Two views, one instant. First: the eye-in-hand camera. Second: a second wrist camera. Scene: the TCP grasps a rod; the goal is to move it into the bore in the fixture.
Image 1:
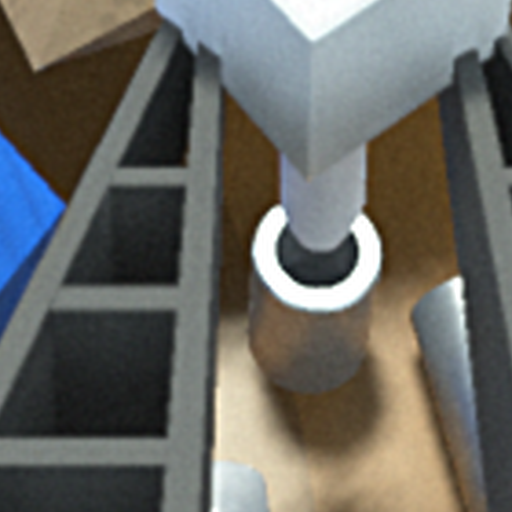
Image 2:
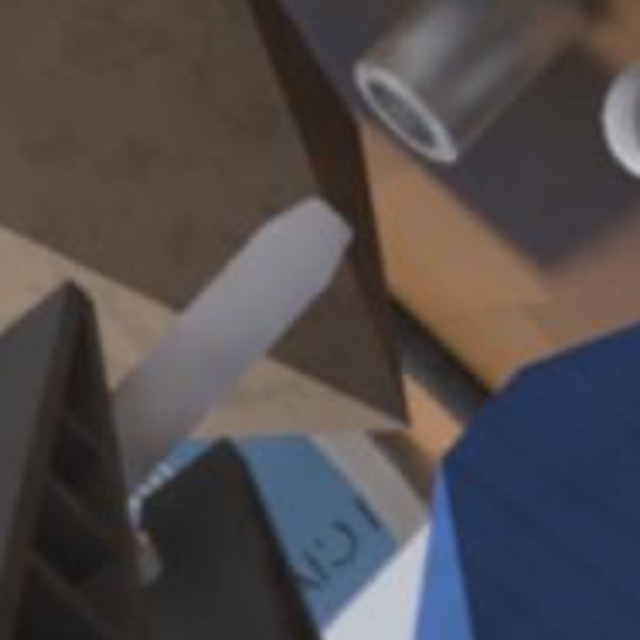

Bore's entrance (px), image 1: (317, 249)
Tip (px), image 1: (320, 227)
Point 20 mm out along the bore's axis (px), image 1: (331, 122)
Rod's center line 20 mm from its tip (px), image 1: (325, 91)
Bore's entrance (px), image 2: (401, 114)
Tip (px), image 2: (331, 216)
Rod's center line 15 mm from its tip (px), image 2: (199, 358)
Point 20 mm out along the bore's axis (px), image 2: (224, 290)
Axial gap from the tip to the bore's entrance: 11 mm
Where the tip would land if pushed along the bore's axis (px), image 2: (425, 123)
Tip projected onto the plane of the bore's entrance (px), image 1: (313, 290)

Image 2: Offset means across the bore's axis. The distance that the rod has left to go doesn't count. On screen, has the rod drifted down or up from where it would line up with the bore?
Down

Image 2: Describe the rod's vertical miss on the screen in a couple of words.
Too far down

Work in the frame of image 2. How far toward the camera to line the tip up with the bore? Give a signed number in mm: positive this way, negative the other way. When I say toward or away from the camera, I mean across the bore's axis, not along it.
-3

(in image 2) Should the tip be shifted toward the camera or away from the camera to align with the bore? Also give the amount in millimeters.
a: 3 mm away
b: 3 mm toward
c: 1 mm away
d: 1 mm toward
a

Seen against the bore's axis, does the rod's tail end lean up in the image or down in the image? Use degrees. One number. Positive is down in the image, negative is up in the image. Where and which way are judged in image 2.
2.3

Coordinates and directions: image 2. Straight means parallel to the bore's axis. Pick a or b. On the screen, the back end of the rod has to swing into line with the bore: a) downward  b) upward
b

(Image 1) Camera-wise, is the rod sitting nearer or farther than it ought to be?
nearer

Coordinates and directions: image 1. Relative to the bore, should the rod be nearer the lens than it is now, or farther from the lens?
Farther

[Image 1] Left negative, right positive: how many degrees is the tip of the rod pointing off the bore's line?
2.0°

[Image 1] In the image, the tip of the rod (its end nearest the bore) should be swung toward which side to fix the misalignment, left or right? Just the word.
left
